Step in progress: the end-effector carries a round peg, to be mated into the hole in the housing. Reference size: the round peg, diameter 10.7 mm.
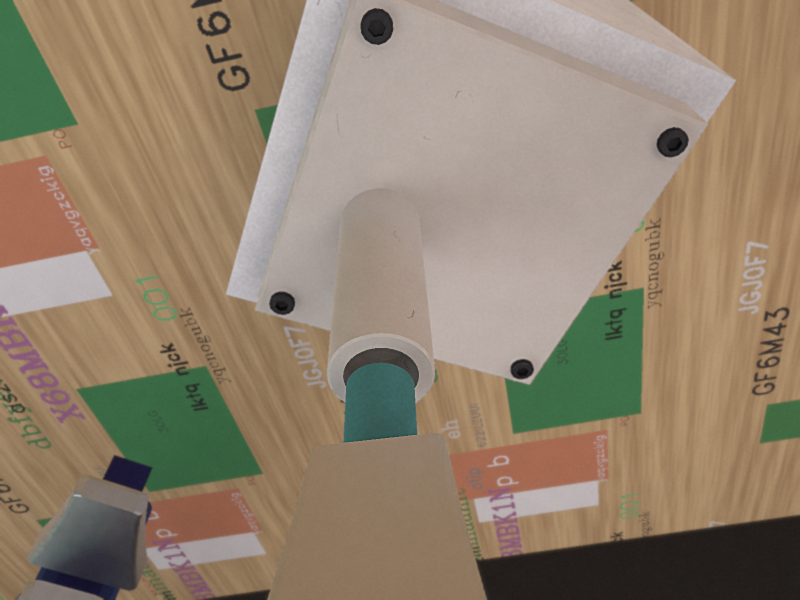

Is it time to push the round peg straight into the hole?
Yes. It's lined up and straight, so push it straight in.
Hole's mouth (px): (381, 376)
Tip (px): (380, 388)
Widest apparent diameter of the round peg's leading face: 68 px
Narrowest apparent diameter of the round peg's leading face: 49 px
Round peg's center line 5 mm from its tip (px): (380, 411)
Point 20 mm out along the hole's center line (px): (381, 479)
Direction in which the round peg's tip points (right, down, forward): [-0.03, -0.60, 0.80]
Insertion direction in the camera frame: [-0.03, -0.60, 0.80]
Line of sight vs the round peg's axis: 45 degrees
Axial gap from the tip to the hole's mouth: 2.6 mm
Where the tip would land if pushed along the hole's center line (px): (380, 376)
